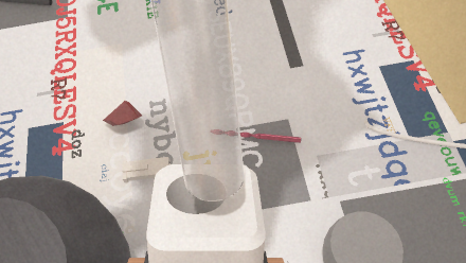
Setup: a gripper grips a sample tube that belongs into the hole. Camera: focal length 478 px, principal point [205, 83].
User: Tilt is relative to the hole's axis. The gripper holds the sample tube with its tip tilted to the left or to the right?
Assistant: The tip is tilted to the right.
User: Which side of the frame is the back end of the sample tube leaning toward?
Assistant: Left
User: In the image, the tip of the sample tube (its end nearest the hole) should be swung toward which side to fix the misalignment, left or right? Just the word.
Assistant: left
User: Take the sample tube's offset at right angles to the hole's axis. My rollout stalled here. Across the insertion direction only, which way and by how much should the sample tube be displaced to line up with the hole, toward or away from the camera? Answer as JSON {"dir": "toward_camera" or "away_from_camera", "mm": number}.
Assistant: {"dir": "away_from_camera", "mm": 4.3}
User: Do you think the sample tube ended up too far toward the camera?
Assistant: Yes
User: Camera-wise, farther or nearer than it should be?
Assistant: Nearer
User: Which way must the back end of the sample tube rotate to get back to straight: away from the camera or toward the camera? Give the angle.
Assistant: Away from the camera, 4°
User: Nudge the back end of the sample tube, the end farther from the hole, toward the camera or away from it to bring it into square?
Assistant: Away from it
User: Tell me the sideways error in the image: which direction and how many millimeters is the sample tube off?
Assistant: Right, 4.2 mm
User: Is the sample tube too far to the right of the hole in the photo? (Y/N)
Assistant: Y
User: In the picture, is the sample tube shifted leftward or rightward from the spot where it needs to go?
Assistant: It's shifted rightward.
